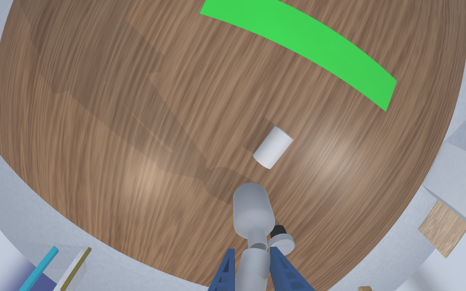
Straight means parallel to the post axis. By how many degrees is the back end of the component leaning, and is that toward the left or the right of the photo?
16°, toward the left.
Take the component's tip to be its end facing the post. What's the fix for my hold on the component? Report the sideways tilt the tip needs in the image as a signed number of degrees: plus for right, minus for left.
-16°
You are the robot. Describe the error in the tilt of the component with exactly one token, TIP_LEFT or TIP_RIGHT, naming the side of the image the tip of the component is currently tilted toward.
TIP_RIGHT
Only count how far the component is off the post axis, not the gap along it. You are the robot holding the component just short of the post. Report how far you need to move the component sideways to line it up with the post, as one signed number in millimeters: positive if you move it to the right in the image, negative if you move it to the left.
+2 mm
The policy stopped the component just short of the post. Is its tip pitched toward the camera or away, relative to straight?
Its tip is pitched toward the camera.
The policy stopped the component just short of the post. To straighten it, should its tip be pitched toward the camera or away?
Its tip should be pitched away from the camera.
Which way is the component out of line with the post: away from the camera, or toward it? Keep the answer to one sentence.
It is out of line toward the camera.
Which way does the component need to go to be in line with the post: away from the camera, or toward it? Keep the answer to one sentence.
It needs to go away from the camera.
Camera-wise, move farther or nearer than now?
Farther
